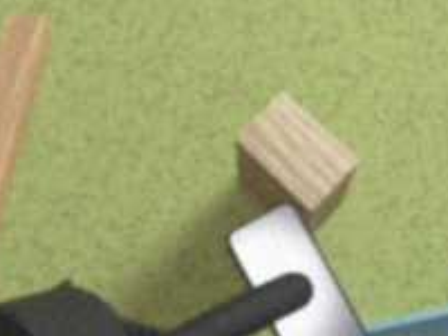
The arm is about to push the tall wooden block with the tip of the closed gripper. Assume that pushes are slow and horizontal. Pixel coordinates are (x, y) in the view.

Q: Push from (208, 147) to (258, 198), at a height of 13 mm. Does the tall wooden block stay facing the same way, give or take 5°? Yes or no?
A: No
